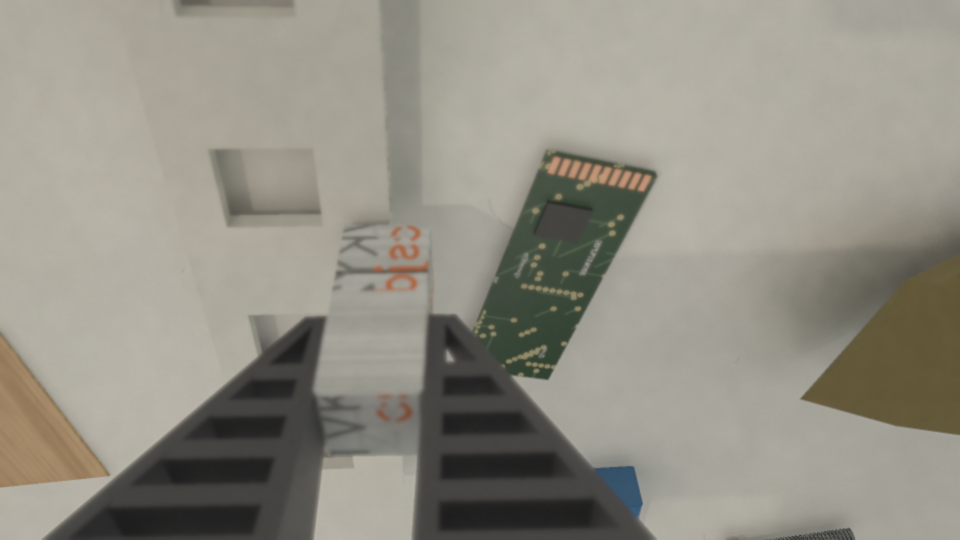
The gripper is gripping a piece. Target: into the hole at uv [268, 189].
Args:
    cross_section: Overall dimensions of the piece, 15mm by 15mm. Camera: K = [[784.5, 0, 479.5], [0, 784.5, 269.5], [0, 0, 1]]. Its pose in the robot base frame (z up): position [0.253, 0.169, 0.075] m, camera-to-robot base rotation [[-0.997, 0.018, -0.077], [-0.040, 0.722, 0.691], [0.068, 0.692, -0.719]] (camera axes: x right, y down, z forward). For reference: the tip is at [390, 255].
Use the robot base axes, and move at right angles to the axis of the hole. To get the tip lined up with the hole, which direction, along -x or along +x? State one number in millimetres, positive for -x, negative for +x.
-20.2
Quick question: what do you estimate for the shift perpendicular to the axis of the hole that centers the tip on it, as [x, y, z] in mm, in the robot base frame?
[20.2, -13.6, 0.0]
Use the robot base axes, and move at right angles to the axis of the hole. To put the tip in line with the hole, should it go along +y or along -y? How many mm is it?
13.6 mm -y
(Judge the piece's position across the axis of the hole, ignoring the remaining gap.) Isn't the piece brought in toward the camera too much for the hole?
No
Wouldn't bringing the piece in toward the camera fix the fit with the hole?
Yes
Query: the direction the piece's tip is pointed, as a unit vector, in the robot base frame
[-0.05, 0.06, -1.00]
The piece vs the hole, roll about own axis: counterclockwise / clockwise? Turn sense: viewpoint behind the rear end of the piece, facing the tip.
Counterclockwise
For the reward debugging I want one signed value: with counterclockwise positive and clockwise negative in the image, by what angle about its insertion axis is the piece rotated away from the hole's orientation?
2.5°
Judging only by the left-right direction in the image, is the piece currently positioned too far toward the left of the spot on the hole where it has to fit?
No
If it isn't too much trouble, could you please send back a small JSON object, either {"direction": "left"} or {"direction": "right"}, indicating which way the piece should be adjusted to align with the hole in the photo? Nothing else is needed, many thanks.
{"direction": "left"}
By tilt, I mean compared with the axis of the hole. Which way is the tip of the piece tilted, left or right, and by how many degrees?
Right, 3.5 degrees
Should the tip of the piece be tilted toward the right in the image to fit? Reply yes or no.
no
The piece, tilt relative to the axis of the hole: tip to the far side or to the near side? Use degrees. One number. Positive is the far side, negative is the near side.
2.7
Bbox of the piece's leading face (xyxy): [348, 224, 431, 284]
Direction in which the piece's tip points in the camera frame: [-0.02, -0.65, 0.76]
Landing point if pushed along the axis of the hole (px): [391, 247]
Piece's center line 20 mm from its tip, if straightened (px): [389, 339]
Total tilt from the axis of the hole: 4.4°
